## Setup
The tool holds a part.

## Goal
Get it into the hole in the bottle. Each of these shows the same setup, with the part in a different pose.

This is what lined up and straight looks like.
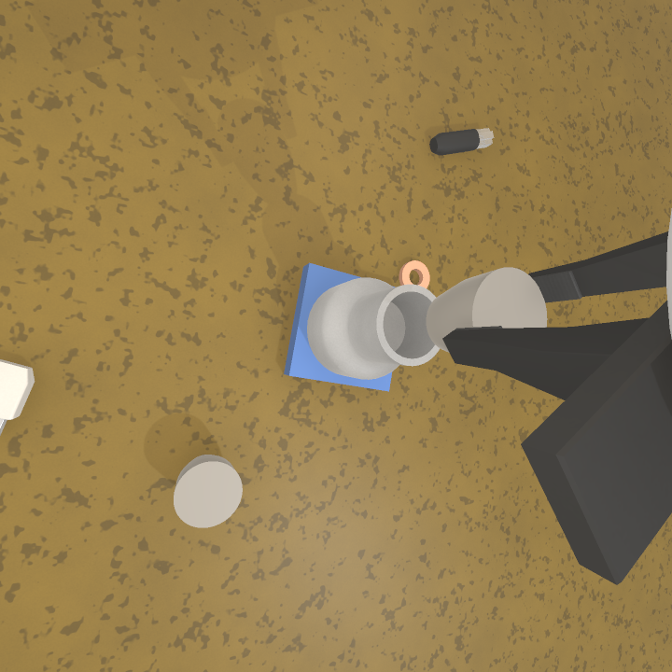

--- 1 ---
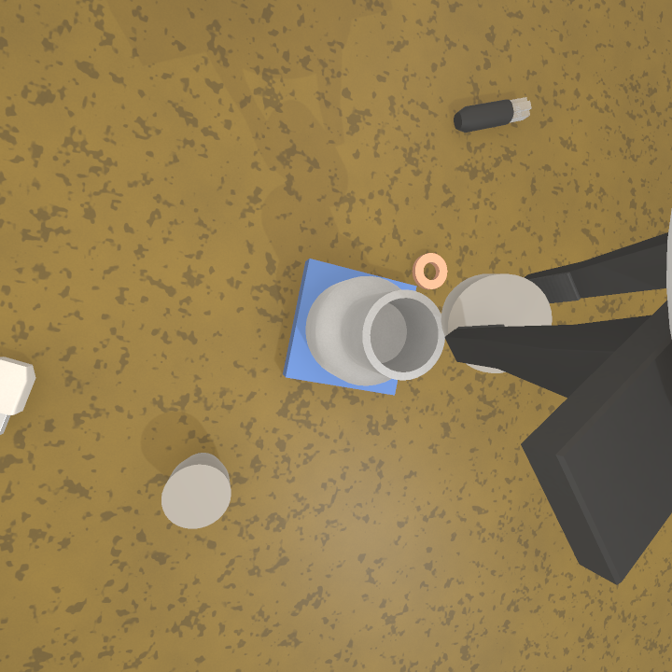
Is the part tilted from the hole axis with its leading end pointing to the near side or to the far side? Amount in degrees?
Far side, 19°
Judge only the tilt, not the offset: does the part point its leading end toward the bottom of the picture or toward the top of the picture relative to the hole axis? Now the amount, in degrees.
Up, 11°
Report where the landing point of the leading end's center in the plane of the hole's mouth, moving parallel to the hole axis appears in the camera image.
[453, 310]

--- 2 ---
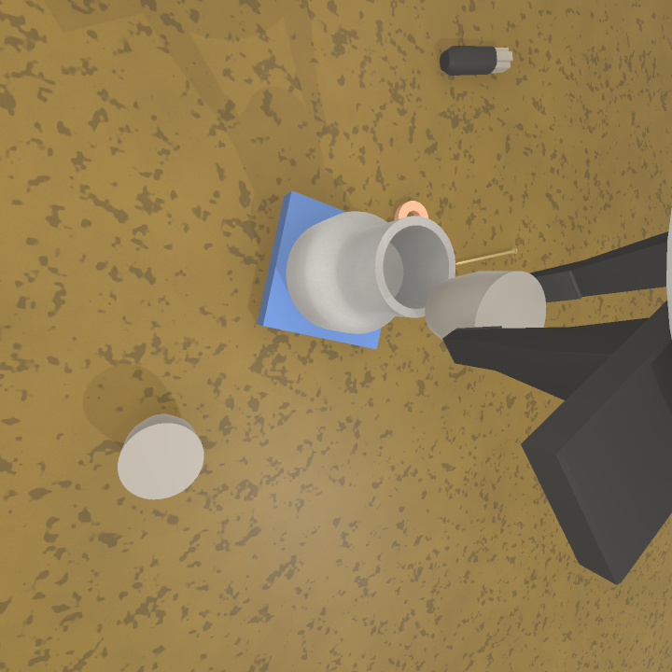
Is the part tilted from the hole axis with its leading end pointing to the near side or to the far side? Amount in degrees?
Far side, 1°
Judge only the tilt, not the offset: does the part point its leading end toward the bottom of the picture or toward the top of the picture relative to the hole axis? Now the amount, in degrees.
Up, 7°
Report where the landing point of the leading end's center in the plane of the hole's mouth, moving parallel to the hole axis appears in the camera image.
[445, 308]

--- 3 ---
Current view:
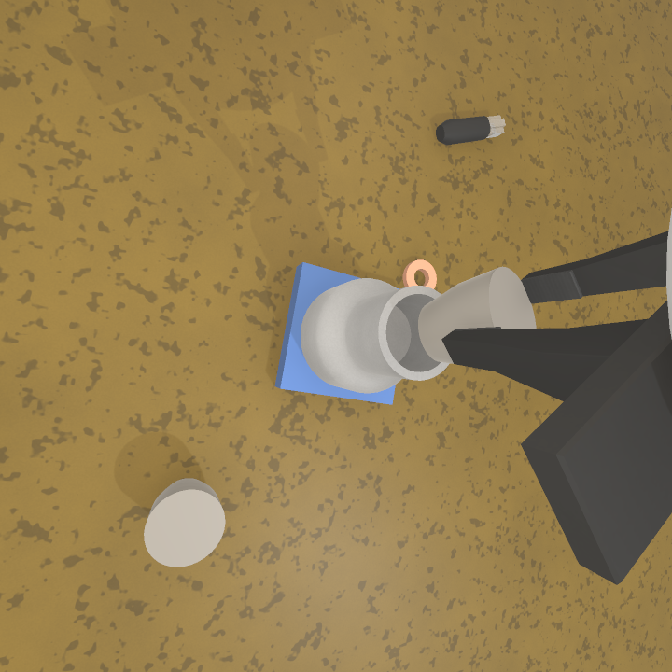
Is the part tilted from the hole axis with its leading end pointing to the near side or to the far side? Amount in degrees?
Near side, 19°
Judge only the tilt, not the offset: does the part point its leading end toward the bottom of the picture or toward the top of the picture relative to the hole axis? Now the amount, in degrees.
Down, 8°
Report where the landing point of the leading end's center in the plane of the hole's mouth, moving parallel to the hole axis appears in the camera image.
[427, 332]

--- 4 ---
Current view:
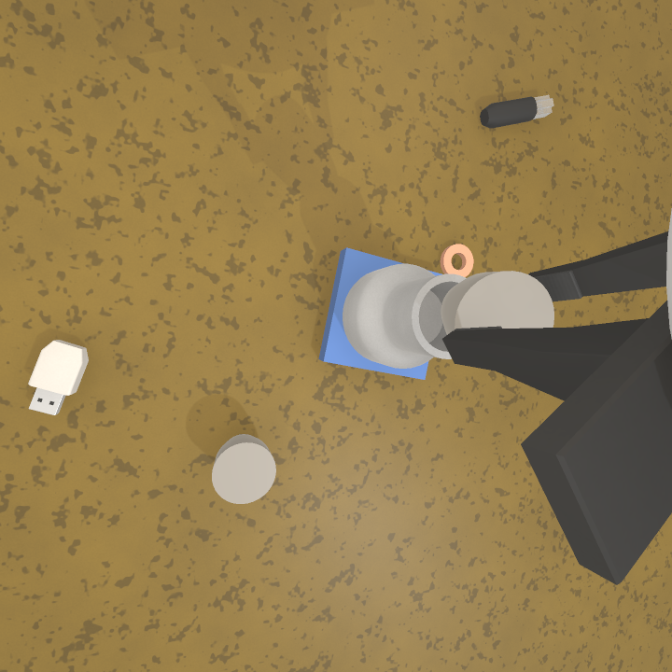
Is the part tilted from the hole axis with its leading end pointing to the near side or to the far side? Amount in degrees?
Far side, 15°
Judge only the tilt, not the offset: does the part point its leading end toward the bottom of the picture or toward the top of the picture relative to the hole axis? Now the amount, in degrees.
Up, 8°
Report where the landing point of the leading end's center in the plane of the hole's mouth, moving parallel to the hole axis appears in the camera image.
[447, 310]

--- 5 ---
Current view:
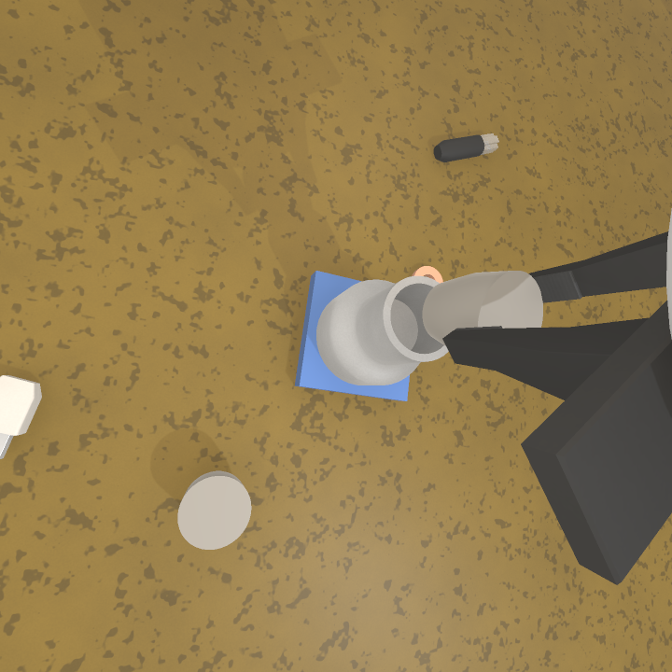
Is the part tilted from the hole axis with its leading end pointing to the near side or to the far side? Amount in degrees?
Near side, 6°
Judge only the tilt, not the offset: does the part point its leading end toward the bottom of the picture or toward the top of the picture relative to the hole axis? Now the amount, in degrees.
Up, 19°
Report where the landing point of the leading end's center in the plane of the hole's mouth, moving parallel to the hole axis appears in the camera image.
[422, 318]

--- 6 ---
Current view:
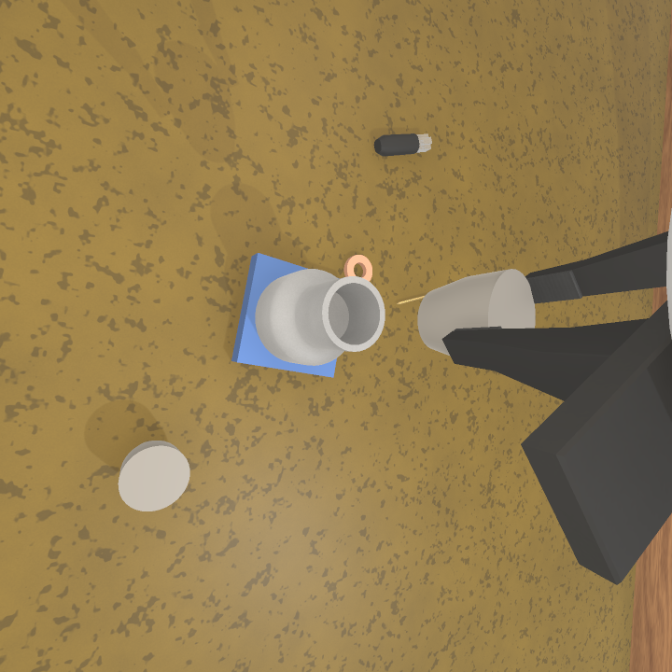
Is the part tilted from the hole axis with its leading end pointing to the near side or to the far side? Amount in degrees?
Near side, 9°
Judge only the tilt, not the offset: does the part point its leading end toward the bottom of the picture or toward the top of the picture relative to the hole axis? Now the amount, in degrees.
Up, 2°
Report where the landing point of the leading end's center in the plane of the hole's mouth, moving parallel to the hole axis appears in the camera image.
[361, 323]

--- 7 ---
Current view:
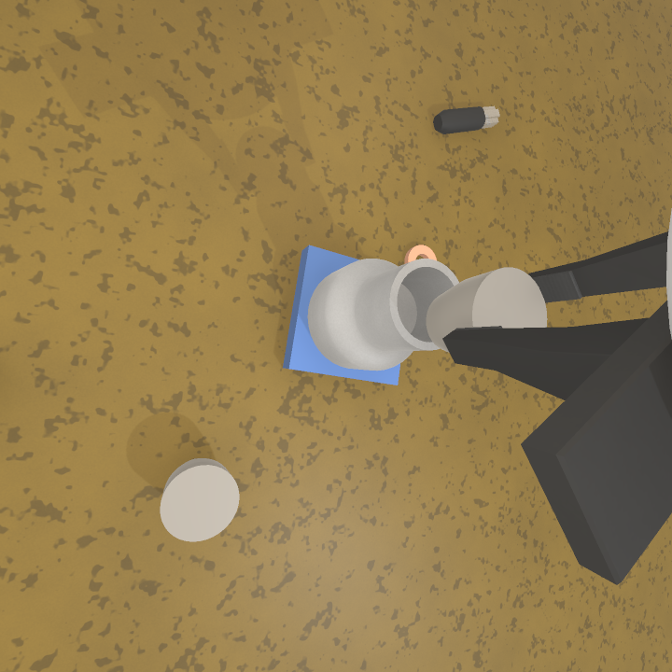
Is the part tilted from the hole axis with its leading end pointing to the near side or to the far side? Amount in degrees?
Far side, 1°
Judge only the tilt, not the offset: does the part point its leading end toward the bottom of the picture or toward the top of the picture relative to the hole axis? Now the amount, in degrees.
Up, 1°
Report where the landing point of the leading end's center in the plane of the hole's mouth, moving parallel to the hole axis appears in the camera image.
[438, 323]
